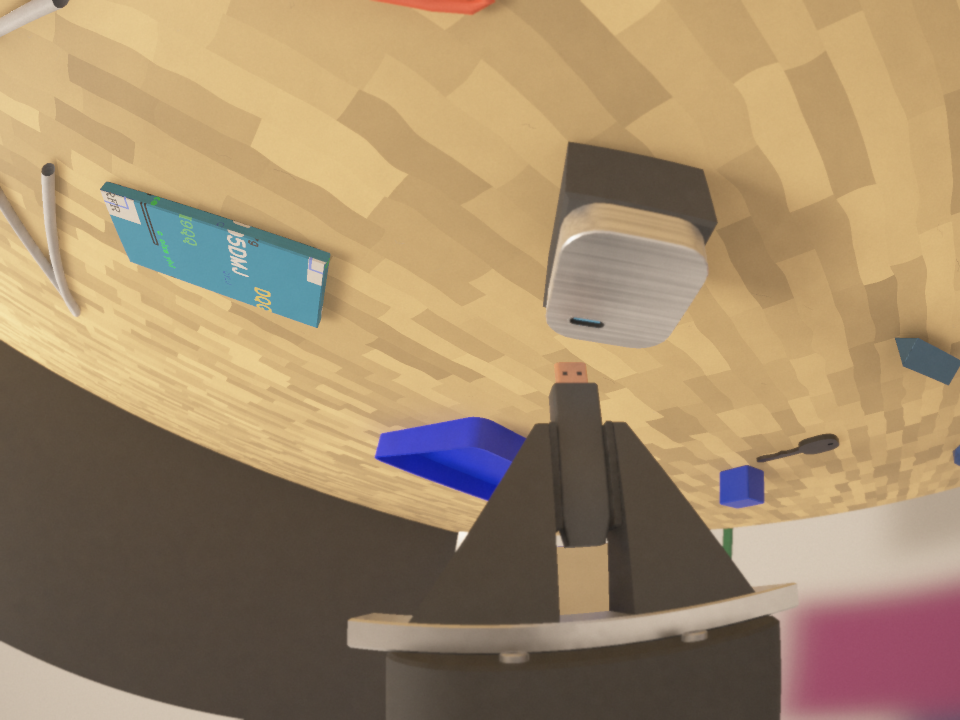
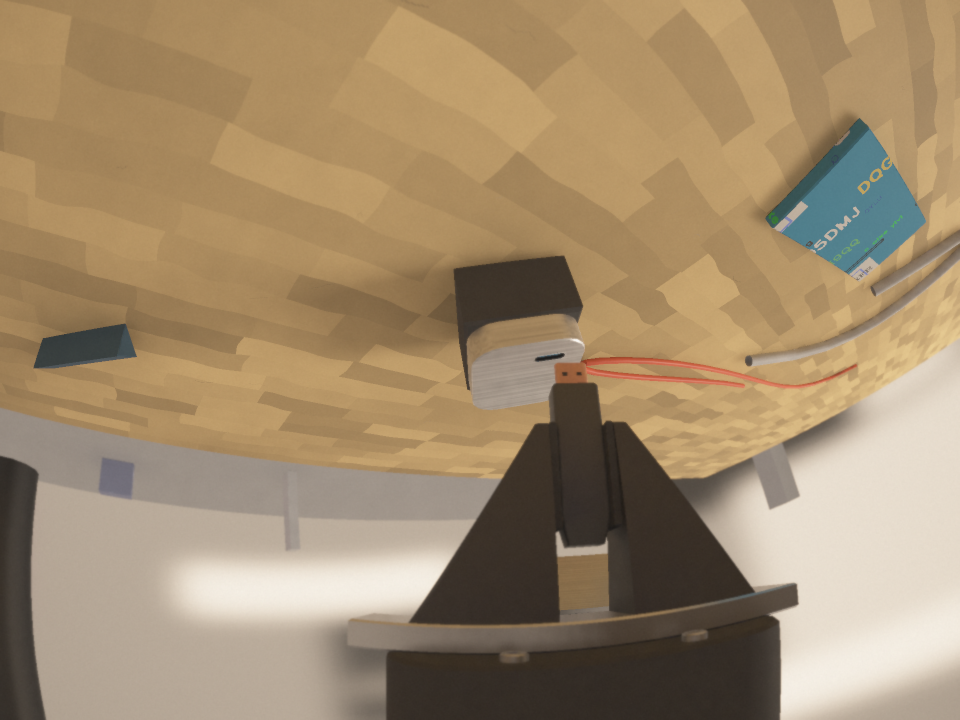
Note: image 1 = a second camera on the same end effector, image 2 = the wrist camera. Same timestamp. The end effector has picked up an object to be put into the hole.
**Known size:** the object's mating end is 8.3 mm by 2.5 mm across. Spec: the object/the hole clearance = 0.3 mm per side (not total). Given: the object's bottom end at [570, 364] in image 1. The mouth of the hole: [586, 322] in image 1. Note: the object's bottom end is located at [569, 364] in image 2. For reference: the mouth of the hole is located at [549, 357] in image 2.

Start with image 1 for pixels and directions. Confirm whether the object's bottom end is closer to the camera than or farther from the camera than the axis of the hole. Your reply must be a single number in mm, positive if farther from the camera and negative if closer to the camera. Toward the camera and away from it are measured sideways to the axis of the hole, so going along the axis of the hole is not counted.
8.1
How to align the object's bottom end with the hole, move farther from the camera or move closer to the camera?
closer
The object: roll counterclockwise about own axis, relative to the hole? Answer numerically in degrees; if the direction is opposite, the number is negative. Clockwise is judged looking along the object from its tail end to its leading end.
0
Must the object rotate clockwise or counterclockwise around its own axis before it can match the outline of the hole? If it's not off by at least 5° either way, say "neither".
neither
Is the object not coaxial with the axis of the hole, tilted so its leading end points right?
no
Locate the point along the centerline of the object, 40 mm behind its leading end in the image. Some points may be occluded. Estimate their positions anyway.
[583, 523]
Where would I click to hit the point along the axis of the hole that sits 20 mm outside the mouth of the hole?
[582, 396]
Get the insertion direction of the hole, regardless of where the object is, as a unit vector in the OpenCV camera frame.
[0.17, -0.87, 0.46]
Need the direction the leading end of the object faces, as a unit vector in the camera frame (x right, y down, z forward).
[0.00, -0.88, 0.48]
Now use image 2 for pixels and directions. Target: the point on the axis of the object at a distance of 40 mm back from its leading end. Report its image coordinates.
[583, 523]
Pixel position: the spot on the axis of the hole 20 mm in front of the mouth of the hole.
[568, 423]
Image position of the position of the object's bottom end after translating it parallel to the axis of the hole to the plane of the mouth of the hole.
[562, 339]
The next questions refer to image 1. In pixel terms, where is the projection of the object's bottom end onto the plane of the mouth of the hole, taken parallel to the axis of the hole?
[572, 339]
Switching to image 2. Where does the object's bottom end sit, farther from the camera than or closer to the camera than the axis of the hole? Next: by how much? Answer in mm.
closer, 7.6 mm
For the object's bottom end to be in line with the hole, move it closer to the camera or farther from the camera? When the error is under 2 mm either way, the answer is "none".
farther
